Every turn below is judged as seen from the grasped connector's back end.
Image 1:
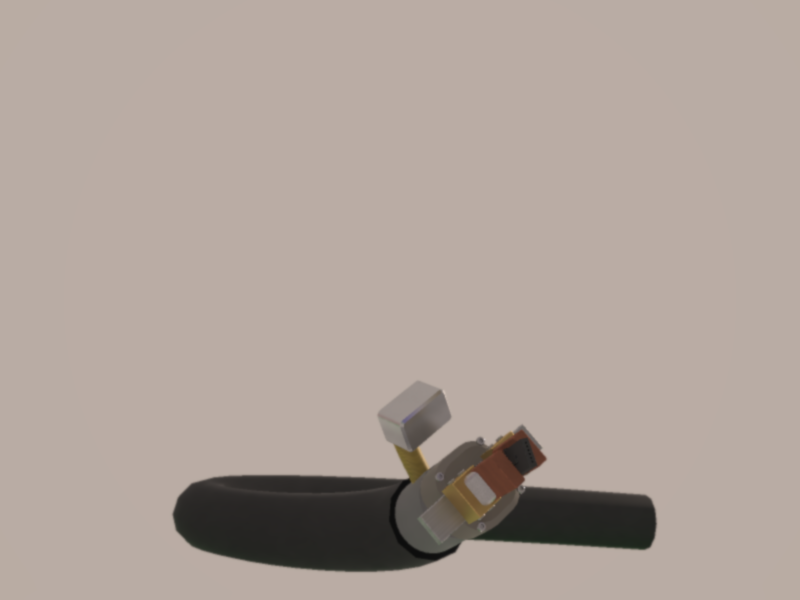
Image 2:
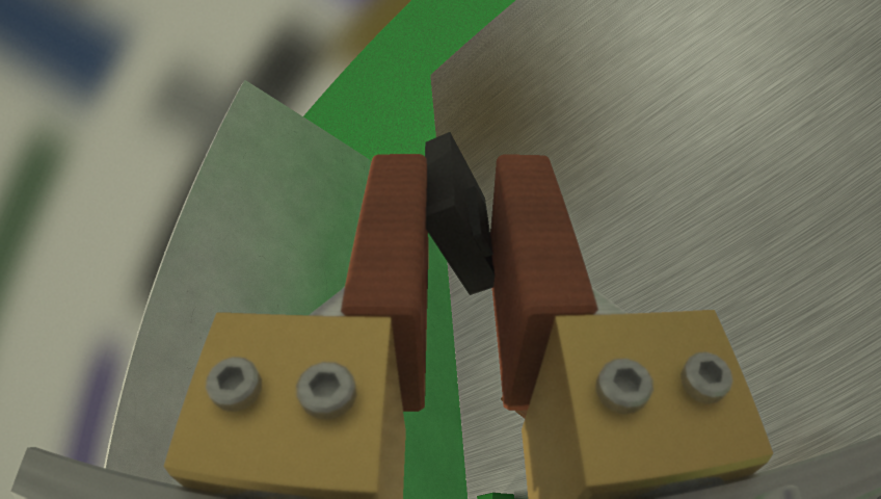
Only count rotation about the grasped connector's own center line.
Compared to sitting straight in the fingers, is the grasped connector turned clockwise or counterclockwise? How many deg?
Counterclockwise, 25.7°
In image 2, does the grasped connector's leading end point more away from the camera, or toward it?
Away
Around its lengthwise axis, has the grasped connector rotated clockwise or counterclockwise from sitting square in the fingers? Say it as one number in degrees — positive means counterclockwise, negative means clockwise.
+25.7
